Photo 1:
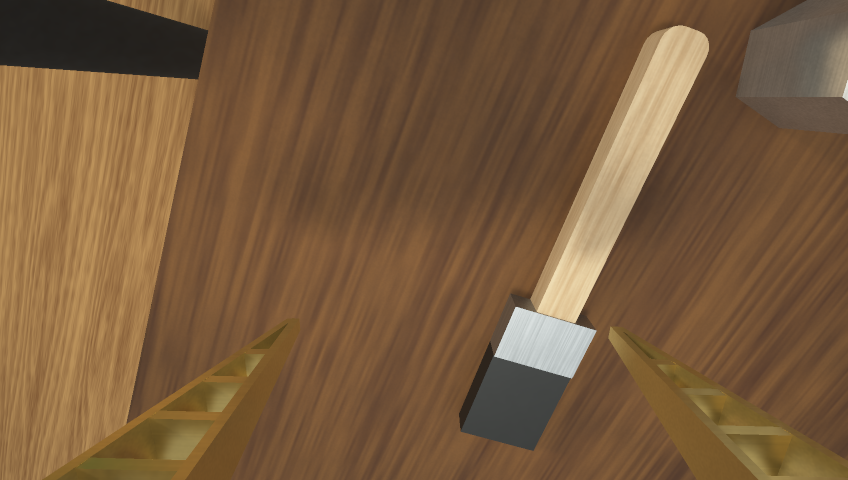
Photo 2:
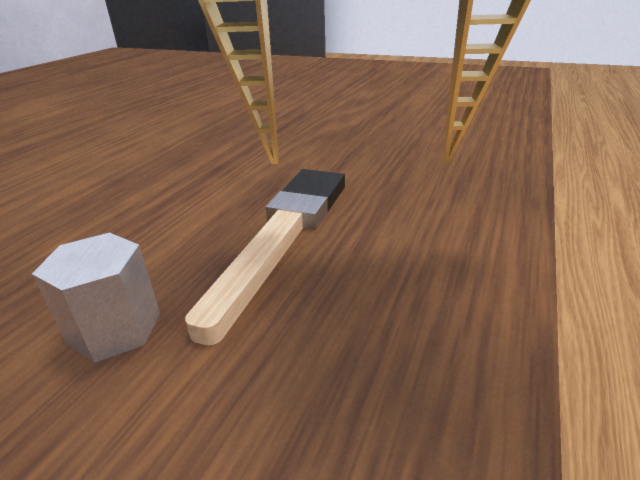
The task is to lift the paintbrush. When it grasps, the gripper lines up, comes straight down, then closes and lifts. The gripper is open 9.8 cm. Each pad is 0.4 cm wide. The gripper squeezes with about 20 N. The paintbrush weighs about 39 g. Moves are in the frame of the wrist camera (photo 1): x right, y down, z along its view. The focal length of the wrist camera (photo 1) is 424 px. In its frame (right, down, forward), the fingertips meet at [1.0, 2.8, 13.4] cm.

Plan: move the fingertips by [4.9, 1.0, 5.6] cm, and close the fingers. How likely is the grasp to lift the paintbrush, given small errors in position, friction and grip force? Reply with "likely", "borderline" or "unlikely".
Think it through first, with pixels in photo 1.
Open fingertips: [444, 321] and [663, 327]
Their height above the table: 0.7 cm
Way in: clear.
The fingers overlap it by 0.6 cm from their tips.
Width at the pads: 3.9 cm
Once gripped, the pads press on it about 10° from head-on.
Weight: about 39 g
Center of mass: [559, 296], 1.3 cm horizontally from the middle of where it's gripped
The pads can hold that.
Answer: likely

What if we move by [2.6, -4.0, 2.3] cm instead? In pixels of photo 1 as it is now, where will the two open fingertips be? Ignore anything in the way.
[388, 202] and [652, 209]

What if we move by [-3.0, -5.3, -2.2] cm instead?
[162, 141] and [533, 150]

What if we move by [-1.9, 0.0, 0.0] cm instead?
[239, 324] and [548, 332]

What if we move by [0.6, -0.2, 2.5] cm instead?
[336, 306] and [597, 313]

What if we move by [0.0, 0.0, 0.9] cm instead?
[308, 318] and [597, 326]
